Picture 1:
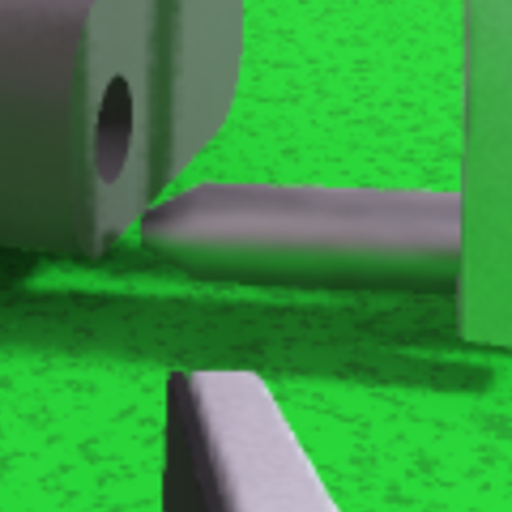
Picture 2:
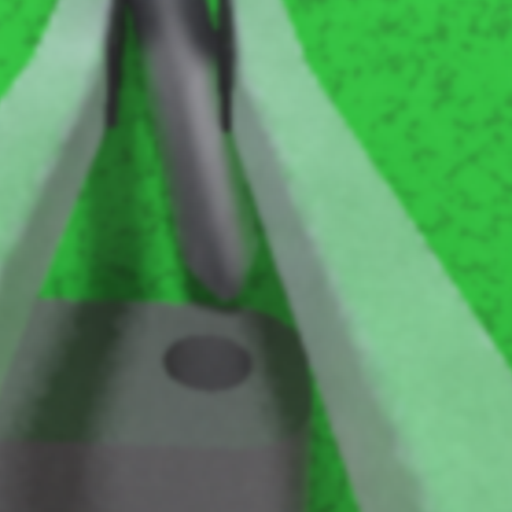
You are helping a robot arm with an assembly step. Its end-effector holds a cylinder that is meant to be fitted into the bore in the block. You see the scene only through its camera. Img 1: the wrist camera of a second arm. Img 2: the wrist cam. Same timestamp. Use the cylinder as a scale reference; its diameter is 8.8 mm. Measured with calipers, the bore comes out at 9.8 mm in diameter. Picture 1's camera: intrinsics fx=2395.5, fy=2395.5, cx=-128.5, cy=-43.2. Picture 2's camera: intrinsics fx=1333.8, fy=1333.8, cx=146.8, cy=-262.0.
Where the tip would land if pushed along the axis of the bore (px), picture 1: [106, 224]
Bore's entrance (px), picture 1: [114, 129]
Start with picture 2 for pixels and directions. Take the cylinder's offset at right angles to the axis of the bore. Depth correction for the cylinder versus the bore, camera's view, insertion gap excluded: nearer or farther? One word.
nearer
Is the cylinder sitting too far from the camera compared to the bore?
Yes
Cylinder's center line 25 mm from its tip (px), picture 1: [433, 242]
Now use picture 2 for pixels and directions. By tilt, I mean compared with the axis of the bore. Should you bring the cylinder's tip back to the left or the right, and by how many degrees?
The left, 13°
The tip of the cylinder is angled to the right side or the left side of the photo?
It is angled to the right side.
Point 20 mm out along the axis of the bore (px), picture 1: [336, 155]
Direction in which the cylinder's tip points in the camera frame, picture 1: [-0.98, -0.02, 0.22]
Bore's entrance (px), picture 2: [207, 362]
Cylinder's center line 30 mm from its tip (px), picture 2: [178, 49]
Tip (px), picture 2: [228, 291]
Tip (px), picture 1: [142, 229]
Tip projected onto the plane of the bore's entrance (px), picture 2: [227, 318]
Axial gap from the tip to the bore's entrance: 3.4 mm
